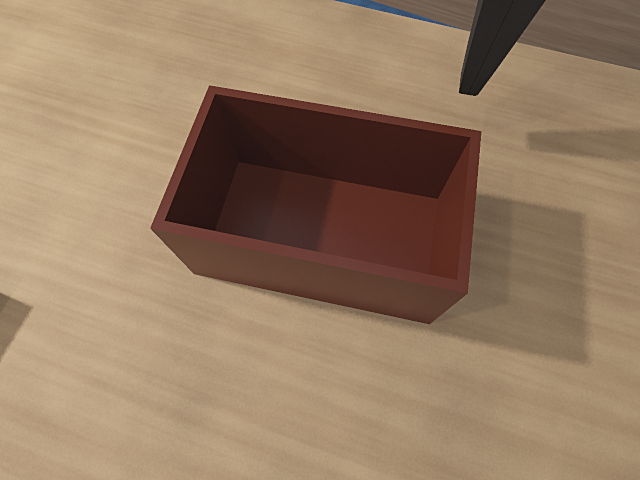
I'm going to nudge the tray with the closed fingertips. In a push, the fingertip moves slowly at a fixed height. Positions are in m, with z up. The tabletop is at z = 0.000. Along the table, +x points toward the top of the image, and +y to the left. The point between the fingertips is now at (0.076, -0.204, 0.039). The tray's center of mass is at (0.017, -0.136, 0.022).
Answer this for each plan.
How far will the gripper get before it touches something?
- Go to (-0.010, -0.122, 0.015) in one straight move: About 0.037 m
